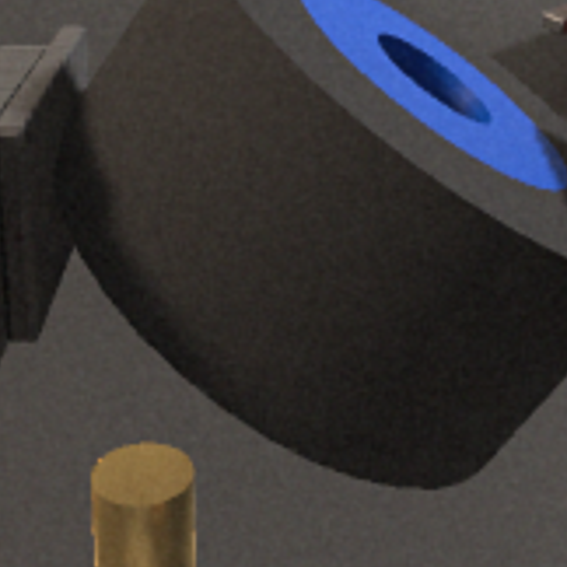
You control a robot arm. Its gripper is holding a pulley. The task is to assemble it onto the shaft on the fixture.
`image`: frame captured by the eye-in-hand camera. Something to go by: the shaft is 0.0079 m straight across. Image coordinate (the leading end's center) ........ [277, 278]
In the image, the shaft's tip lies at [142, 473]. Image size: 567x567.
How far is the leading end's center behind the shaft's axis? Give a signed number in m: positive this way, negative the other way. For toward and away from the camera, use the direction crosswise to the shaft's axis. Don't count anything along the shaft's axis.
0.0052
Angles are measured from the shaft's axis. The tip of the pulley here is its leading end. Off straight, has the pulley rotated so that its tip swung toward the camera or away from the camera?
Away from the camera
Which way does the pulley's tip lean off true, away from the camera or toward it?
Away
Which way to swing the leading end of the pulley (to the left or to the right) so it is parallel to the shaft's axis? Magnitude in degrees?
right, 34 deg
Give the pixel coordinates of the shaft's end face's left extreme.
[91, 475]
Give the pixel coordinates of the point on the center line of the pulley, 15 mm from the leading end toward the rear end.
[389, 135]
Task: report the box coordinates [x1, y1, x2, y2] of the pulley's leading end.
[47, 108, 489, 497]
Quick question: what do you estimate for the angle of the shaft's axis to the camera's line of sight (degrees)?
55 deg
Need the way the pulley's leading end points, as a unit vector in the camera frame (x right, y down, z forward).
[-0.57, 0.77, 0.28]
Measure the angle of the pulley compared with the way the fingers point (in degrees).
87 deg
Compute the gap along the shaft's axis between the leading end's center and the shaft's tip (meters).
0.0136 m
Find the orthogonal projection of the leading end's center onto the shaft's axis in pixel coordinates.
[136, 315]
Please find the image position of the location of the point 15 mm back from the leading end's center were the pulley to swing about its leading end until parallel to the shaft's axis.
[277, 97]
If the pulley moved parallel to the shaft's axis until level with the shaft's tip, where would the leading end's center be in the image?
[277, 428]
